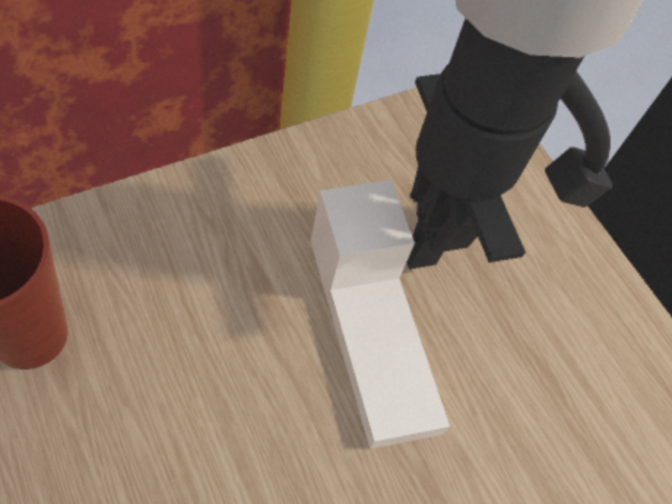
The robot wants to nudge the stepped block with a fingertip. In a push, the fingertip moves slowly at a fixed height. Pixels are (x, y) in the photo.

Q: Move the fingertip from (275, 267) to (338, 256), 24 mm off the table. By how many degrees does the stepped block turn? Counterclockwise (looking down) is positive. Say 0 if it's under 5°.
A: -11
